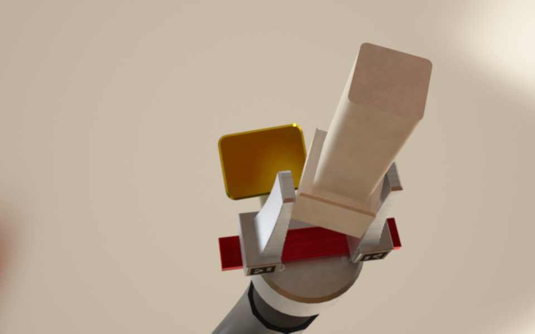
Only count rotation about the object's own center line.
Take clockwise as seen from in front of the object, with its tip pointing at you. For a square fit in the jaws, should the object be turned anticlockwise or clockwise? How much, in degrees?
anticlockwise, 24°
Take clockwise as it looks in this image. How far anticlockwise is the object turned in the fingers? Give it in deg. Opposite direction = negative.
-24
